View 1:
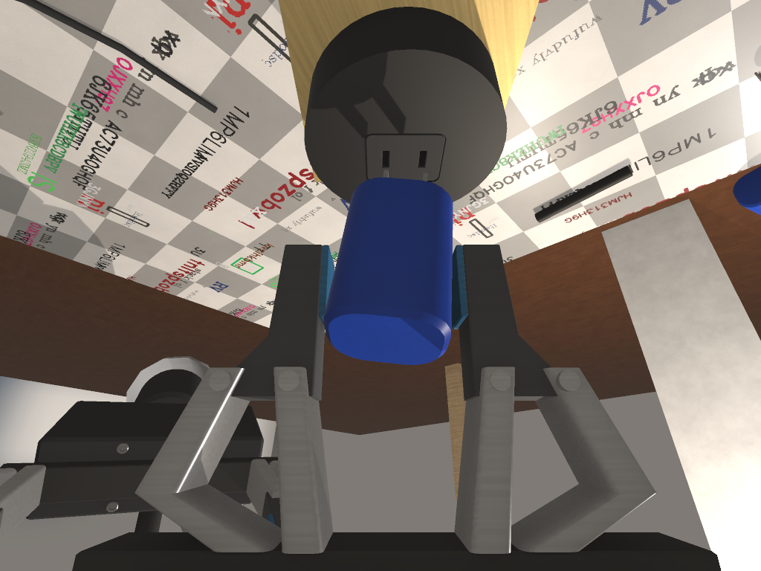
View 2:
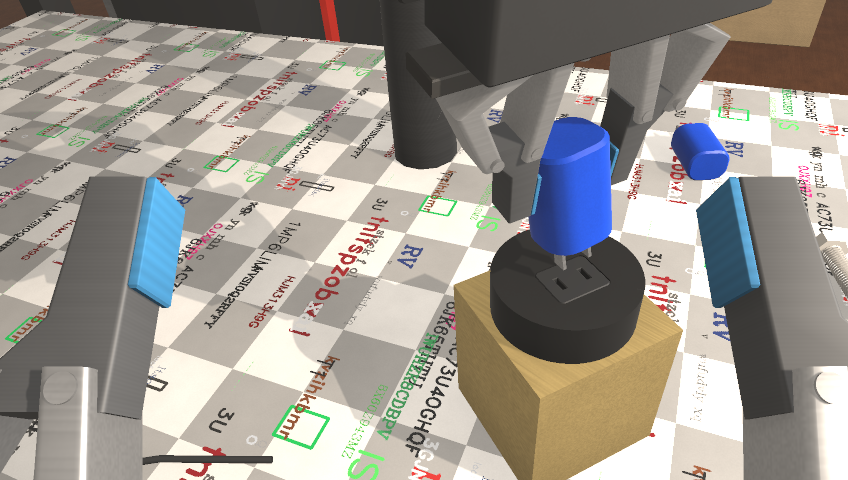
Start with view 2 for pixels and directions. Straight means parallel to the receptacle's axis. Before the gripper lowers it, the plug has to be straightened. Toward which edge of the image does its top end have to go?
Right

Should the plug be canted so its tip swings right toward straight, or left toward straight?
Left

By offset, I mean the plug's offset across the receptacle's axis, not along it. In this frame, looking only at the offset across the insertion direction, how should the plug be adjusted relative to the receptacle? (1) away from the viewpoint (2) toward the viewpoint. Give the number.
2

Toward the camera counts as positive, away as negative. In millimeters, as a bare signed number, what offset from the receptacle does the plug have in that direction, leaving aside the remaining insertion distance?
-1
